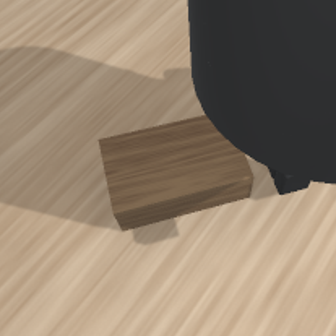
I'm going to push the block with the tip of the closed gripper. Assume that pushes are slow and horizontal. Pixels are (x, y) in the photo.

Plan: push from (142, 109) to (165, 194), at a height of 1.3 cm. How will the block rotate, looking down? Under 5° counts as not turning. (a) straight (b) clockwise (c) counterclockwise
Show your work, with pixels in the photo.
In the photo, it goes mostly down.
The center of mass is at (176, 169). Projected to the push's height, it's at (175, 165).
The push's line passes left of the center of mass.
Pushing down, left of the center of mass, turns it counterclockwise.
Answer: c
